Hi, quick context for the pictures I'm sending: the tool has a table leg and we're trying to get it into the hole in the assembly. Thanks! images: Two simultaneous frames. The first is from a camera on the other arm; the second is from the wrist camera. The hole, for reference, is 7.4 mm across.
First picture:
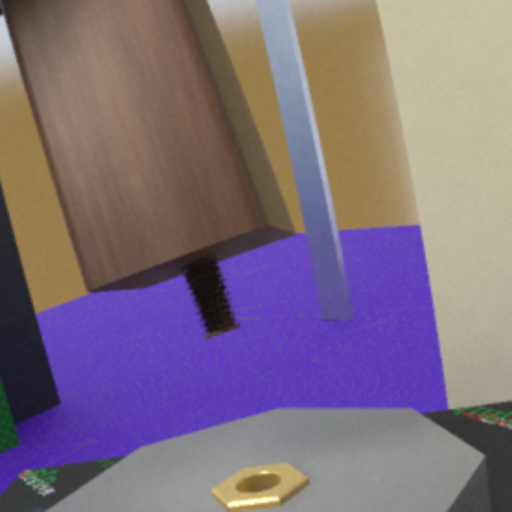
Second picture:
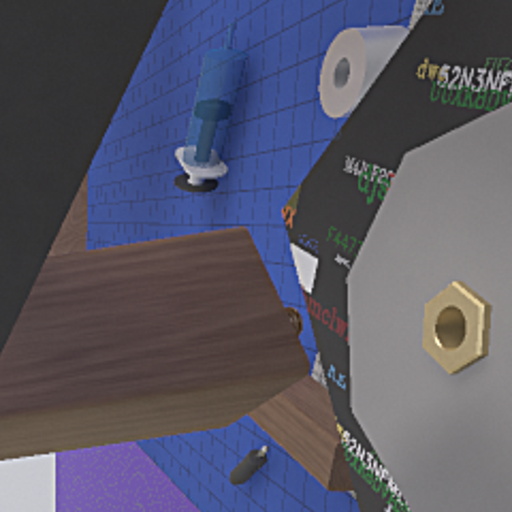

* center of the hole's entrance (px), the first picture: (258, 482)
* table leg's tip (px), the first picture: (223, 333)
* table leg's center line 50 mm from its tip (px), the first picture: (116, 24)
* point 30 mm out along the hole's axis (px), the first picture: (217, 296)
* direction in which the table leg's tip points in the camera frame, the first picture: [0.32, 0.94, 0.12]
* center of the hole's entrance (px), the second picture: (449, 328)
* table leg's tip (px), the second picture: (291, 322)
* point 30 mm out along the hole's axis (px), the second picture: (263, 334)
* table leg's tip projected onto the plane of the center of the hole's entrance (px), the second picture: (445, 317)
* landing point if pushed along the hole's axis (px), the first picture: (257, 487)
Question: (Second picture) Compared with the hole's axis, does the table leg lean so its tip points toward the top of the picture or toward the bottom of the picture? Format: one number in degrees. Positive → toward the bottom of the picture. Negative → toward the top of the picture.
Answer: -6
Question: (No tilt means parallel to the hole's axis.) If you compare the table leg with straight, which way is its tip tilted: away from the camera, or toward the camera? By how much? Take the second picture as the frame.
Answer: Away from the camera, 13 degrees
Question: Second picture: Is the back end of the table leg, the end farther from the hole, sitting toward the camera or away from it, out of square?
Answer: Toward the camera
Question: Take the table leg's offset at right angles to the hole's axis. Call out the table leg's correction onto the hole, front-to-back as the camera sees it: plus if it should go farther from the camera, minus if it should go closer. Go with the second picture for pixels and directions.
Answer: -1.0 mm
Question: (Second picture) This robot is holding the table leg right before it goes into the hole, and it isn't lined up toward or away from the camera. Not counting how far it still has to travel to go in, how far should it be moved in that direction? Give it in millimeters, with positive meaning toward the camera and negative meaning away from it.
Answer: +1.0 mm
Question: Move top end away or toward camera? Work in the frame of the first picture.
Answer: toward
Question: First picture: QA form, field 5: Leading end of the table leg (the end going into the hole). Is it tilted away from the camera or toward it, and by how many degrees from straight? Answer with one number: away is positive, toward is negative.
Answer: -13°
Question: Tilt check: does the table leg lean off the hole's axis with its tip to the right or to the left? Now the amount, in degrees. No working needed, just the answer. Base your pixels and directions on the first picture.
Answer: right, 6°
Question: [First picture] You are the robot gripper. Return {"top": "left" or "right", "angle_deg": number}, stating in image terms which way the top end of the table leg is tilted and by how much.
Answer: {"top": "left", "angle_deg": 6}
